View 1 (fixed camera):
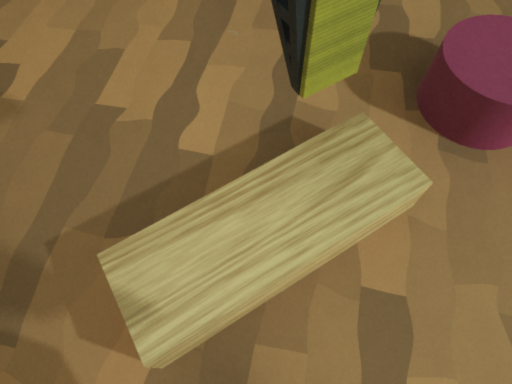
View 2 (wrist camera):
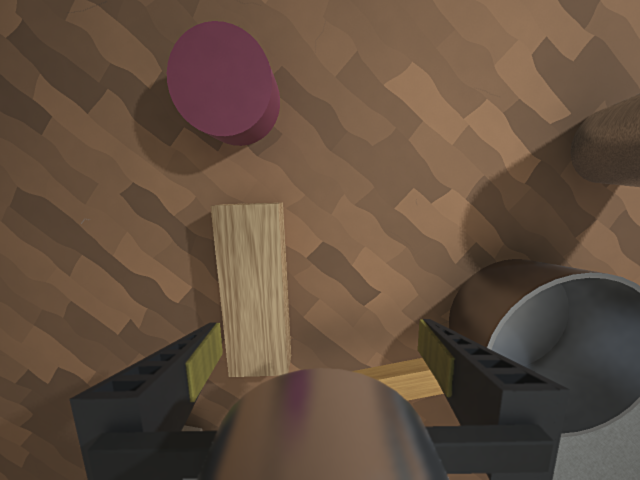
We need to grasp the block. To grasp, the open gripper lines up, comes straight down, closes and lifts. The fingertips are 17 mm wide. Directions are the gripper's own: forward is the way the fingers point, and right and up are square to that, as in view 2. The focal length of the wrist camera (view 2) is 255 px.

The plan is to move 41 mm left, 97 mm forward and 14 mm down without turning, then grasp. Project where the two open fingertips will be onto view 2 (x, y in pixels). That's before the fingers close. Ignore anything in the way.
(217, 291) and (329, 289)

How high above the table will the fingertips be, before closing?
11 mm

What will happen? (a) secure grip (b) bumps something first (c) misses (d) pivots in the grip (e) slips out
a
